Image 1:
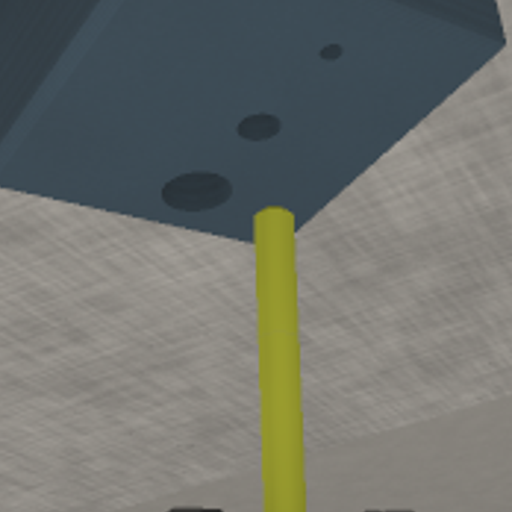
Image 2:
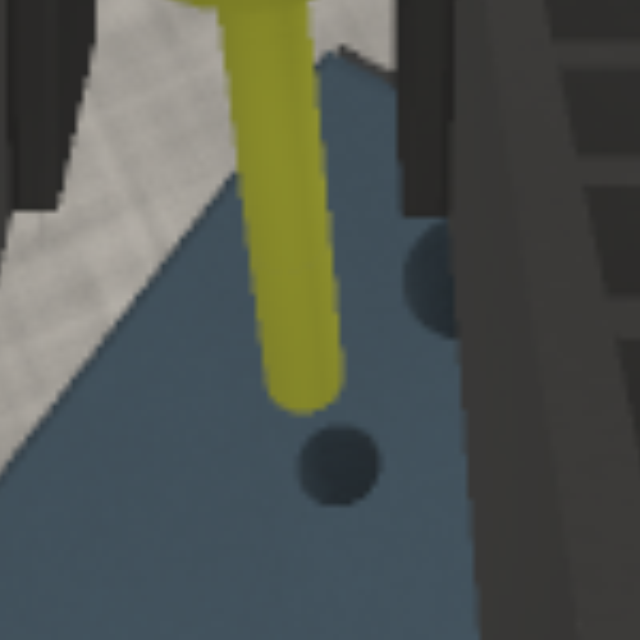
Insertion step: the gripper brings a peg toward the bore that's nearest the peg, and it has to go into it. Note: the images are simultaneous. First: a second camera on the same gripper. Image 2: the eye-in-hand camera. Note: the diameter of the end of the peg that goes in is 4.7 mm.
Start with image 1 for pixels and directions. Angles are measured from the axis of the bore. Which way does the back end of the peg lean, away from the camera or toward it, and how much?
Away from the camera, 4 degrees.
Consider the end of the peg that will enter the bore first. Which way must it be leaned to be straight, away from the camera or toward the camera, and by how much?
Away from the camera, 4°
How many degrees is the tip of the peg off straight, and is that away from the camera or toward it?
4°, toward the camera
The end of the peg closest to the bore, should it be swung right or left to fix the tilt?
It should be swung left.
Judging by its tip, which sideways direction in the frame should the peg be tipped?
Left
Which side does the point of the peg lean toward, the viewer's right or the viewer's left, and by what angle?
The viewer's right, 6°
